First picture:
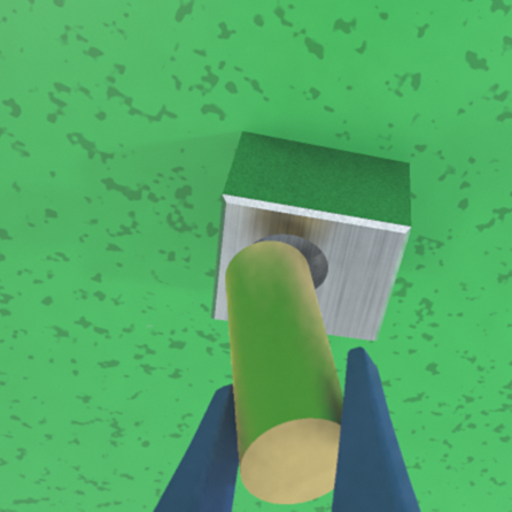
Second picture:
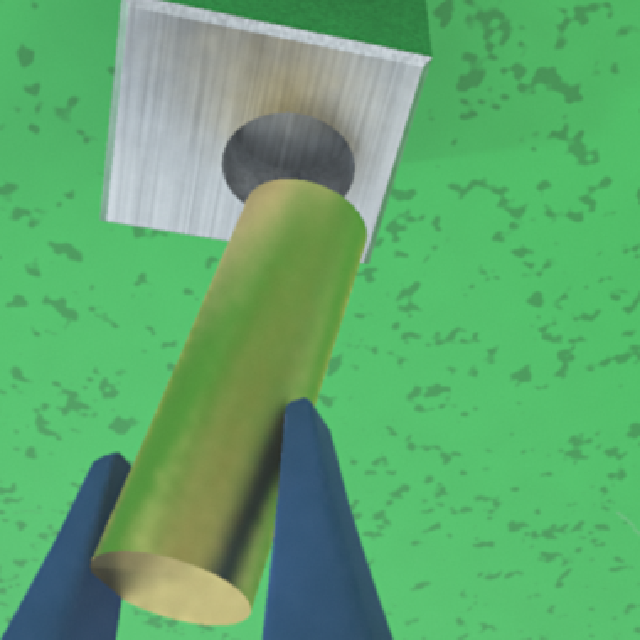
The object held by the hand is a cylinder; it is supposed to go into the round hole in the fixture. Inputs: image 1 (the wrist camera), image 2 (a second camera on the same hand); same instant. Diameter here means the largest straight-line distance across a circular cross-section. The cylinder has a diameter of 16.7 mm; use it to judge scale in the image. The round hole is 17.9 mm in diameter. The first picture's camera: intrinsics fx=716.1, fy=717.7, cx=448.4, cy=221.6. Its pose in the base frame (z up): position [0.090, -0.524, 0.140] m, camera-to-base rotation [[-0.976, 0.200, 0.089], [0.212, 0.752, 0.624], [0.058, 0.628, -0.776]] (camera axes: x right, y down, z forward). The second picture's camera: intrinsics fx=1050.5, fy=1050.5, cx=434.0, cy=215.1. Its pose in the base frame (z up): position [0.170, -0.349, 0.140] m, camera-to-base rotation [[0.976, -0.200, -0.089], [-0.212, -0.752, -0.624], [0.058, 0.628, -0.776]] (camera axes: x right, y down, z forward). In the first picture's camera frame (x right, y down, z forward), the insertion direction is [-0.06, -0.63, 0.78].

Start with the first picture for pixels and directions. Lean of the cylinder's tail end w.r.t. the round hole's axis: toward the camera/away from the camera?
toward

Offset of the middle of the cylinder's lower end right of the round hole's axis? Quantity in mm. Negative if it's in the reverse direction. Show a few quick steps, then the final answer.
Leading end at (267, 276), round hole at (286, 266)
Gap along the axis ≈ 7.3 mm
Pushed straight in, it lands at (272, 253)
Its miss has a component of 15.8 px left
Scale that way ≈ 4.82 px/mm
Offset = 15.8 / 4.82 = 3.3 mm
Answer: -3.3

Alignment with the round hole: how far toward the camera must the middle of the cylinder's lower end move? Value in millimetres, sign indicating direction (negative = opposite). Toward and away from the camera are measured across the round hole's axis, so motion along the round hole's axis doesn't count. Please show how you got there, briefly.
The first picture: leading end at (267, 276), round hole at (286, 266)
The second picture: leading end at (306, 223), round hole at (288, 167)
Let g be the gap along the axis, d the offset away from the first picture's camera, and s the offset to the right in the first picture
s ≈ -3.3 mm
In the first picture it looks 2.6 mm out along the axis: 0.68 g + 0.73 d + 0.01 s = 2.6
In the second picture it looks 7.1 mm out along the axis: 0.59 g - 0.8 d - 0.1 s = 7.1
Solving: g = 7.2 mm, d = -3.1 mm
Answer: -3.1

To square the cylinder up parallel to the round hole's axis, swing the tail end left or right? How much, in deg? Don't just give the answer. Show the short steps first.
Leading end at (267, 276)
50 mm back along its center line: (299, 461)
If it were straight, that would be at (221, 508)
The difference has a component of 67.6 px right
At about 6.95 px/mm, that's 67.6 / 6.95 = 9.7 mm
Its tail end leans asin(9.7 / 50) = 11° that way, so its leading end points left
Answer: left, 11 degrees
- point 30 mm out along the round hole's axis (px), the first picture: (266, 378)
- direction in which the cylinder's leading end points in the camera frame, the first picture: [-0.30, -0.47, 0.83]
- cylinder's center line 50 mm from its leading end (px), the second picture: (171, 588)
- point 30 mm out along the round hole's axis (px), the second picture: (275, 325)
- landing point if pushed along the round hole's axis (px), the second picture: (308, 190)
